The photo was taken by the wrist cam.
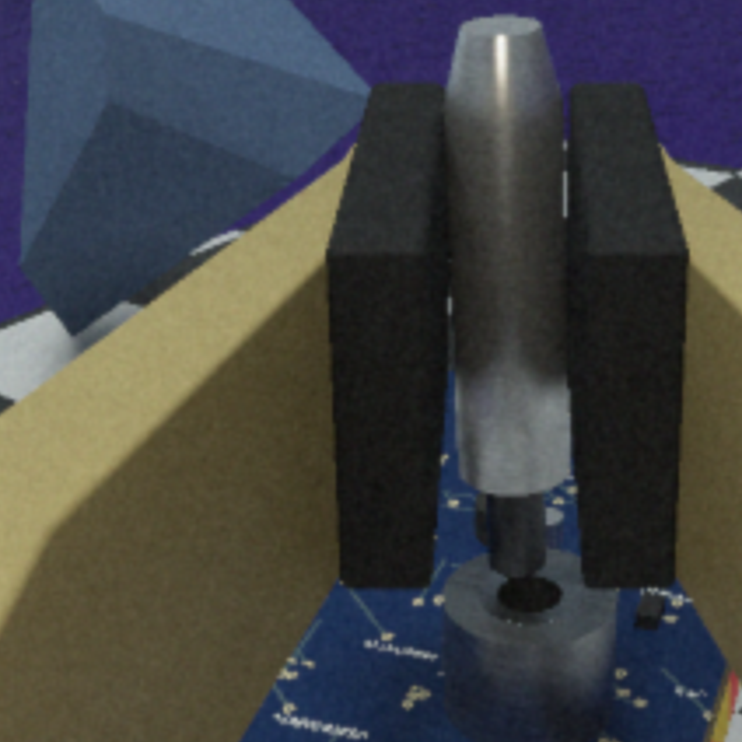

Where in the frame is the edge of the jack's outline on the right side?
(562, 594)
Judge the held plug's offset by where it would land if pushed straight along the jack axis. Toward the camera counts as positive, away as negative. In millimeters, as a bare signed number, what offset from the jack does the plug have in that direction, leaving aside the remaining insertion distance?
-2.3
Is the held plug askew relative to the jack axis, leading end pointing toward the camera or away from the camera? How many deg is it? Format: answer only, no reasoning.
0°
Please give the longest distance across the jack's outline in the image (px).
66
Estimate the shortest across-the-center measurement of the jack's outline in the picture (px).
37
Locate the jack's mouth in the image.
(529, 594)
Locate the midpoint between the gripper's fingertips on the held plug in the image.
(507, 224)
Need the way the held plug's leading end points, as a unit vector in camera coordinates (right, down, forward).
[0.03, 0.93, 0.37]
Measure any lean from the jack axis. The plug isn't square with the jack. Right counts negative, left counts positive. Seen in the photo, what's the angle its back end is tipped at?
2°
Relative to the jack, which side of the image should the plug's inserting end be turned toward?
Left
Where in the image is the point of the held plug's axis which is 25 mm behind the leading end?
(510, 329)
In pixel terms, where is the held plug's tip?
(517, 568)
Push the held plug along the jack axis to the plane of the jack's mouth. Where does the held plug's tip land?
(517, 580)
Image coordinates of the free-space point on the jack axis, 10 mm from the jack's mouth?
(530, 501)
